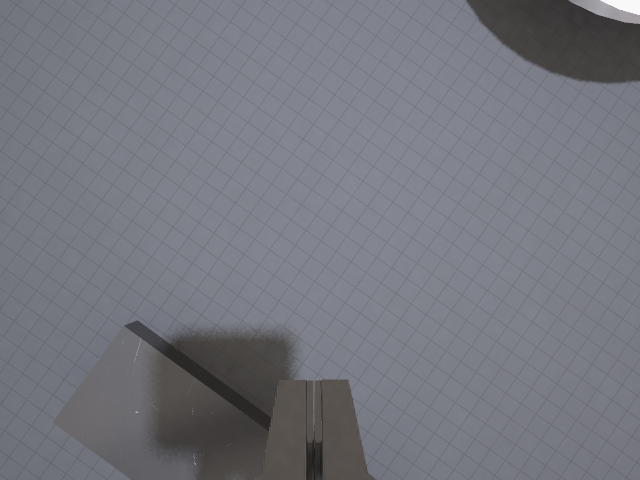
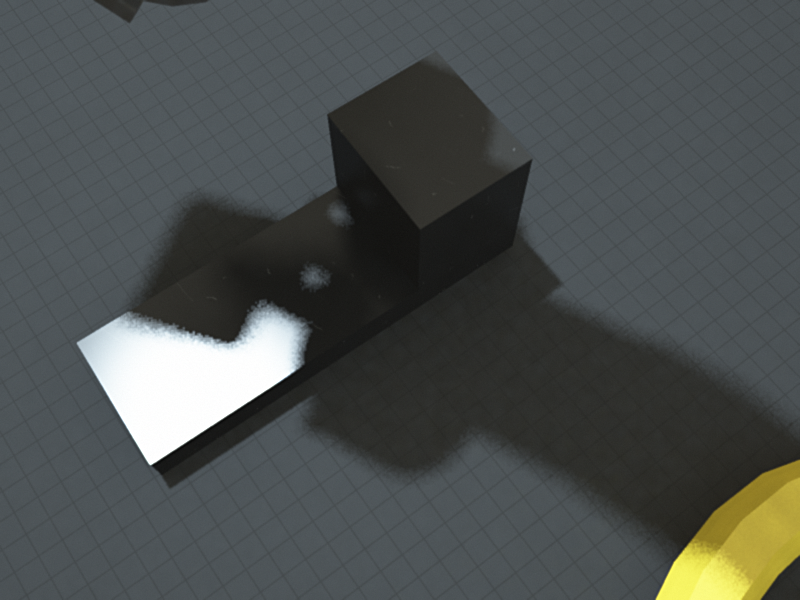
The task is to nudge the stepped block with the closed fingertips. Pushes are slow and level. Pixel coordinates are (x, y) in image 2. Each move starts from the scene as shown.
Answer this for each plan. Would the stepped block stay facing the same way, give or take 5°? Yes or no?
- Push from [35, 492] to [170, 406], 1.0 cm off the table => Yes
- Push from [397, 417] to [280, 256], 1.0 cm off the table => No
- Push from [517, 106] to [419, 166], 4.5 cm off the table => Yes
